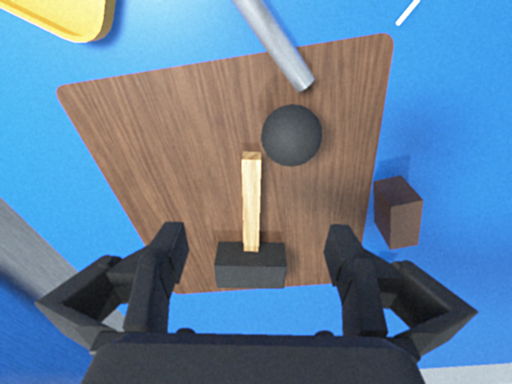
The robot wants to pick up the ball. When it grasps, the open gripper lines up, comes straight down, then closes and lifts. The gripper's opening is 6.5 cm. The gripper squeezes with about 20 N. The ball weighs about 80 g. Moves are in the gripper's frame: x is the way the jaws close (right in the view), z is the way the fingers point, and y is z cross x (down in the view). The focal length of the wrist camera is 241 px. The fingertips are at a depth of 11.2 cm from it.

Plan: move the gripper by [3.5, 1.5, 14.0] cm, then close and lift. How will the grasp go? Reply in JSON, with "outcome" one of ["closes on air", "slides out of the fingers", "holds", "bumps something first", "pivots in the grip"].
{"outcome": "slides out of the fingers"}
